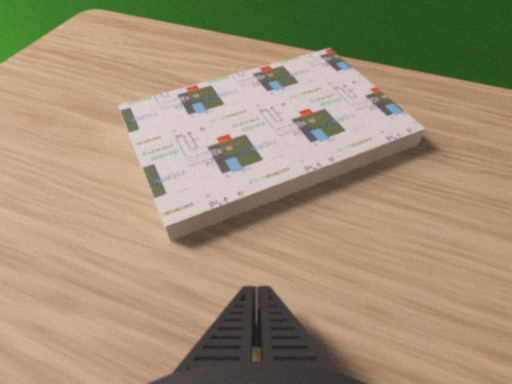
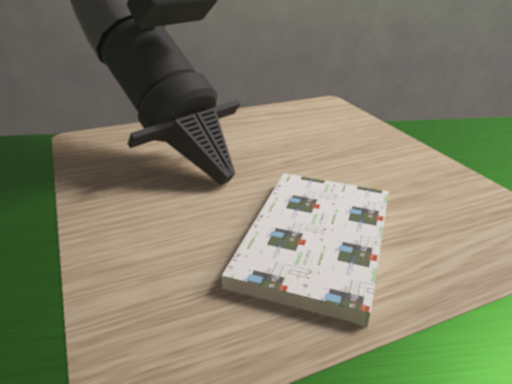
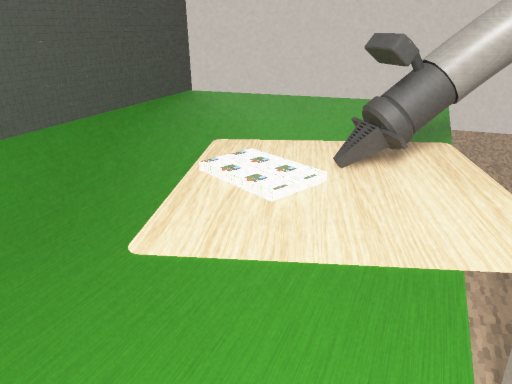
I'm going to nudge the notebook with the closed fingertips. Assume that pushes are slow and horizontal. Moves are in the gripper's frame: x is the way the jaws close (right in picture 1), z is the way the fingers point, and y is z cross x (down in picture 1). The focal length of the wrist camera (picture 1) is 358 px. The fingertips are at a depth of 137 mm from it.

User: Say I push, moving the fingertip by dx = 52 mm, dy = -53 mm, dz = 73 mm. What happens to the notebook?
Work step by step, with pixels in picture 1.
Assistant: The push goes from [256, 303] to [351, 142].
In picture 1, it goes mostly up.
The center of mass is at [266, 125].
The push's line passes right of the center of mass.
Pushing up, right of the center of mass, turns it counterclockwise.
Answer: It slides, and turns counterclockwise by about 10° (seen from above).
